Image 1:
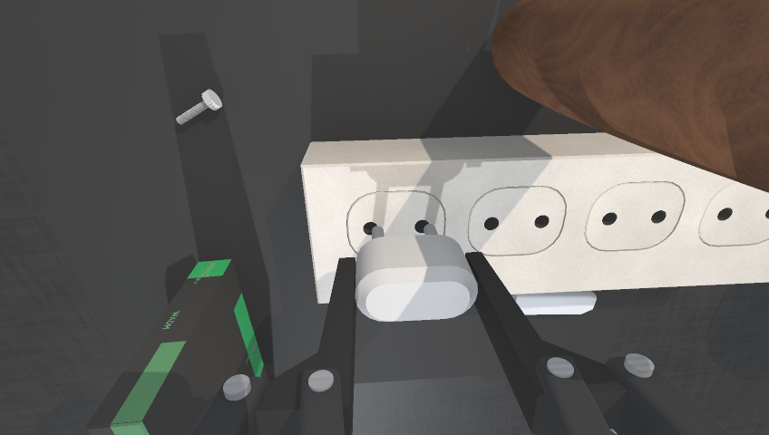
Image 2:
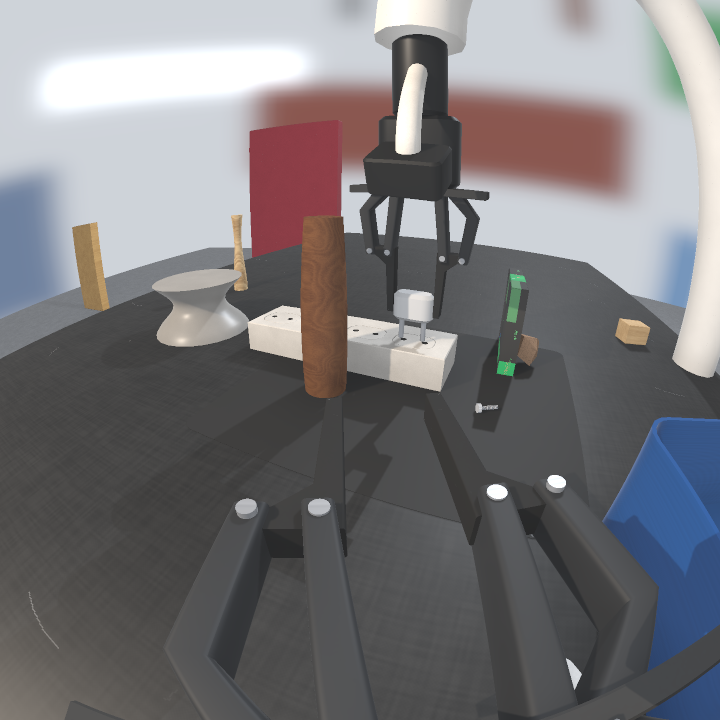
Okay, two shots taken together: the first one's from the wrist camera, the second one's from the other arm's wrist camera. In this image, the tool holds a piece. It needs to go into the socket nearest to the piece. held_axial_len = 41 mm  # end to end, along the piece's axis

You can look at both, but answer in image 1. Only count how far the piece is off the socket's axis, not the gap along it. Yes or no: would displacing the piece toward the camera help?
Yes
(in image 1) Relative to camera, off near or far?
Far
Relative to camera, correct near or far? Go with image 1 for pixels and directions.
Near
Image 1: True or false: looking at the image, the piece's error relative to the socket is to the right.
True
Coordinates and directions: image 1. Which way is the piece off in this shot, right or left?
It's off to the right.
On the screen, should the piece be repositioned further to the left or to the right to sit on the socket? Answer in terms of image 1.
It should be repositioned further to the left.
